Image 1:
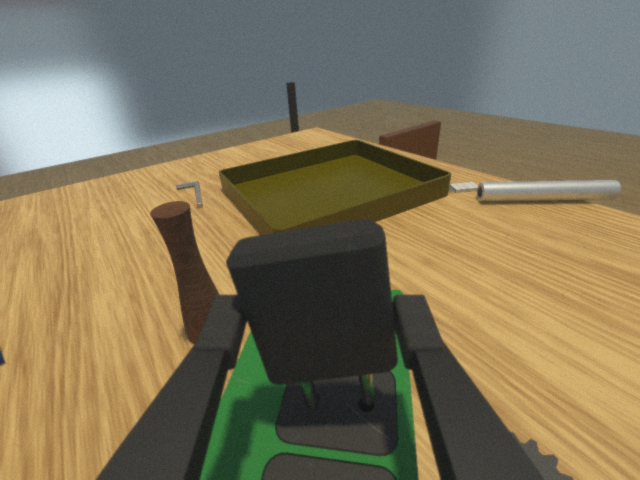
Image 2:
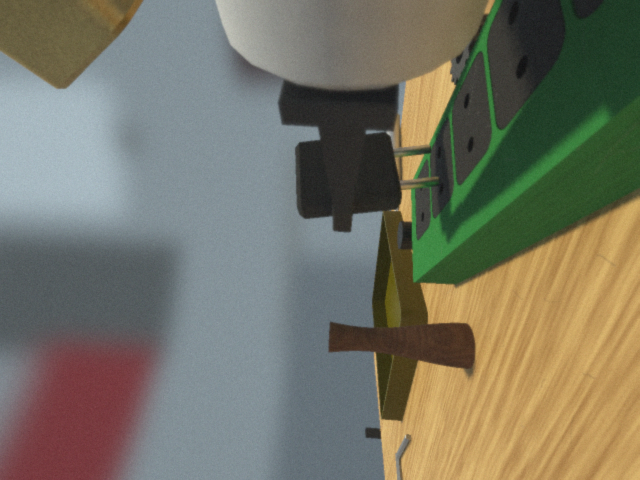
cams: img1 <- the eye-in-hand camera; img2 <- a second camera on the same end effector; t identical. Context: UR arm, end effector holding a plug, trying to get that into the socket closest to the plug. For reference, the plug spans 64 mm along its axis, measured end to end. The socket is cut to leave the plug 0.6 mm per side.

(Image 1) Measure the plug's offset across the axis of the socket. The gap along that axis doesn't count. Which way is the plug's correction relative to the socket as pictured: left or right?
Left
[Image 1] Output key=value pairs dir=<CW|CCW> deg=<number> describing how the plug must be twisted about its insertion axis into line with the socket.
dir=CW deg=9
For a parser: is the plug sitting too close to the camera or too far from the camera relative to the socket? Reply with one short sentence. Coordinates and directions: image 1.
It is too close to the camera.
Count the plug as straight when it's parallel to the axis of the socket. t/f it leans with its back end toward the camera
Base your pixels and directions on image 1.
false
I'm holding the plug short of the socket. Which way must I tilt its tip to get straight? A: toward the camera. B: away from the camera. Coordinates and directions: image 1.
B
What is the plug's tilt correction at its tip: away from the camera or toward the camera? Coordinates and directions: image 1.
The tip needs 4° away from the camera.
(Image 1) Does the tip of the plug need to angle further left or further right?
Further left
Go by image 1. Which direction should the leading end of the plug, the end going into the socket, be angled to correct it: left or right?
left
